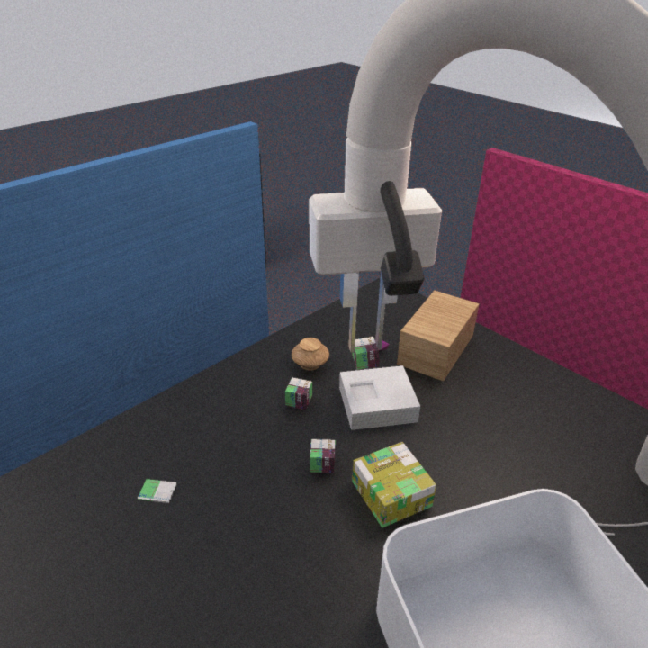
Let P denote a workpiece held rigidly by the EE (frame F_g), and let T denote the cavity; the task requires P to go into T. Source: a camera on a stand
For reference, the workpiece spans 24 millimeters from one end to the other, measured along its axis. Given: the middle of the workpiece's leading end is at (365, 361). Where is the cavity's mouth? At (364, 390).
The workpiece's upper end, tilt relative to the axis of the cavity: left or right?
Left
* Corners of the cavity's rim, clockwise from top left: (349, 383), (372, 381), (378, 396), (354, 399)
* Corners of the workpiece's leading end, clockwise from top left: (352, 356), (374, 353), (379, 366), (357, 370)
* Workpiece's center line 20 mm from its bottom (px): (365, 347)
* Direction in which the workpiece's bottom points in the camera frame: [0.09, 0.80, 0.59]
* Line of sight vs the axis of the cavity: 48°
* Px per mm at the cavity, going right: 0.9
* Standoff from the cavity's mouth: 41.8 mm
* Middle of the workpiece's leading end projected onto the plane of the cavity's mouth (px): (363, 389)
